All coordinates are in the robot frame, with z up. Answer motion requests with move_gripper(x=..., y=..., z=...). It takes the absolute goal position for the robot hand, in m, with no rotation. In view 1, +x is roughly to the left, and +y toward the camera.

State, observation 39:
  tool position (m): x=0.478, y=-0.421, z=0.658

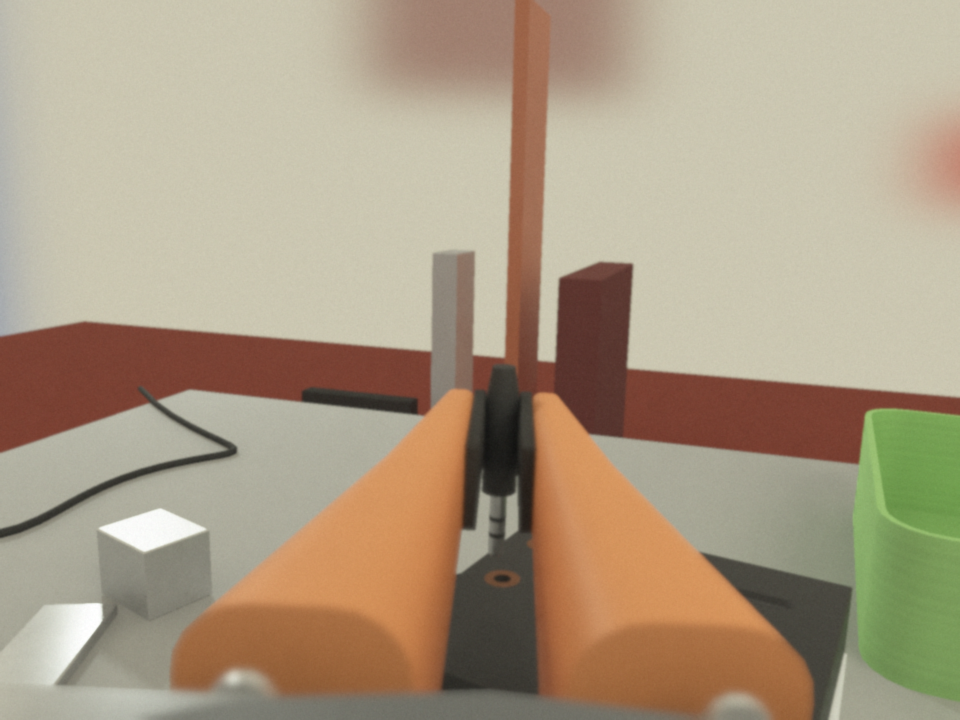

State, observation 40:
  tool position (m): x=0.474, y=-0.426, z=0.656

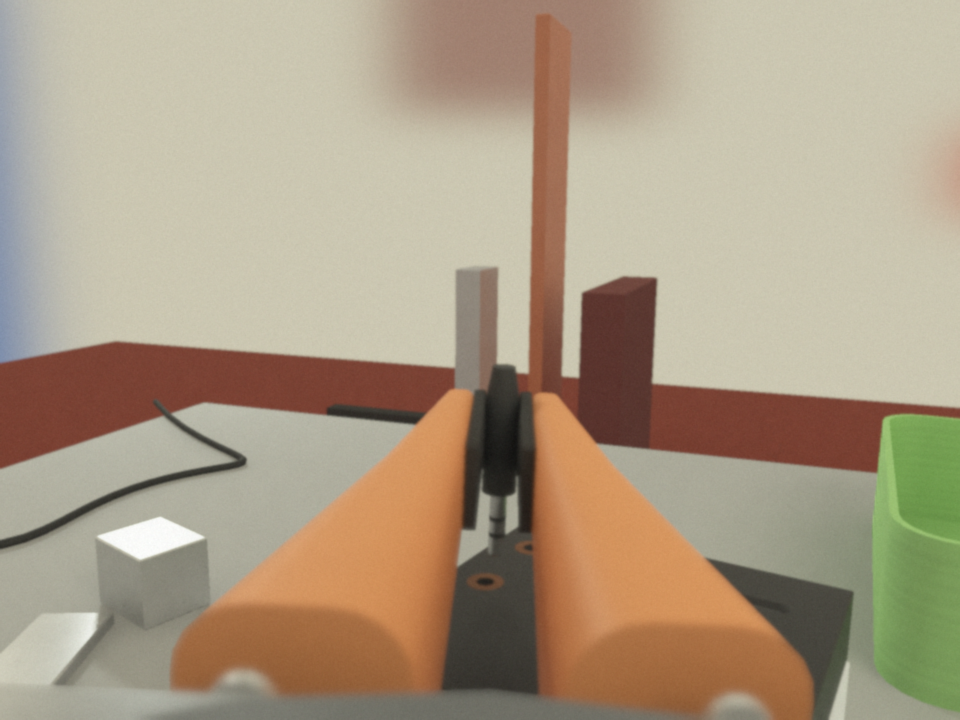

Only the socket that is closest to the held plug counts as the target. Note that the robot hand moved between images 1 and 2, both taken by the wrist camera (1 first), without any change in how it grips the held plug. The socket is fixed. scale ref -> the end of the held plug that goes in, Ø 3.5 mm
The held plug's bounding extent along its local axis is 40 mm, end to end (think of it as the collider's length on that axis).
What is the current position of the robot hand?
x=0.474, y=-0.426, z=0.656
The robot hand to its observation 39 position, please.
move_gripper(x=0.478, y=-0.421, z=0.658)
